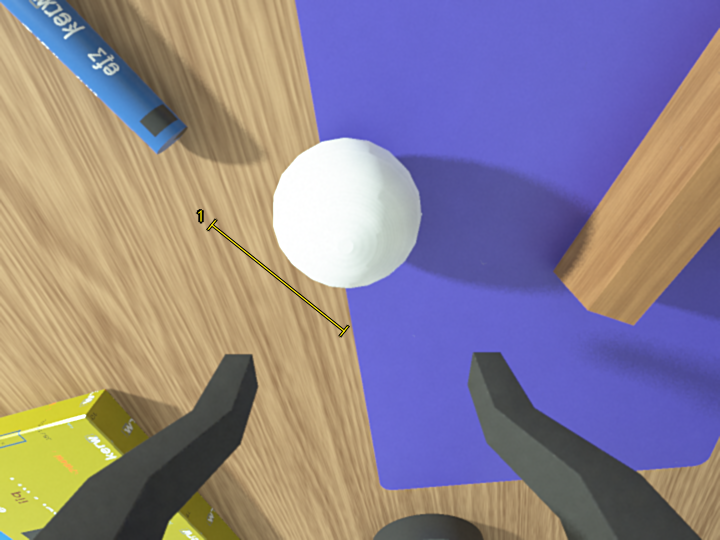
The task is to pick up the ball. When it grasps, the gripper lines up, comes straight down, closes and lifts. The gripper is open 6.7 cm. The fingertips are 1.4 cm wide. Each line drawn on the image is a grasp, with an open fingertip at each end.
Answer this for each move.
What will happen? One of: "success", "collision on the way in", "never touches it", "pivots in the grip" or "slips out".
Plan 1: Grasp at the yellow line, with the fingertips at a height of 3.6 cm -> never touches it
